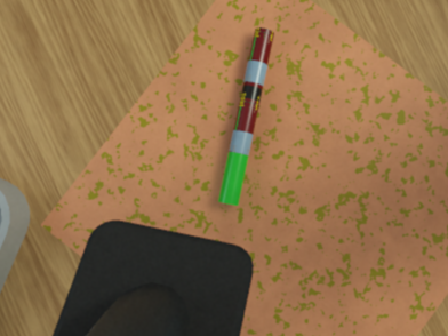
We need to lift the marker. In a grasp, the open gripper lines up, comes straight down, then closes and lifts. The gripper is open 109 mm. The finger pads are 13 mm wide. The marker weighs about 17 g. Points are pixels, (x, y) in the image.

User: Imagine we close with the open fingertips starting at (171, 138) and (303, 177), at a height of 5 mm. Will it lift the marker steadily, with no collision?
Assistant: Yes
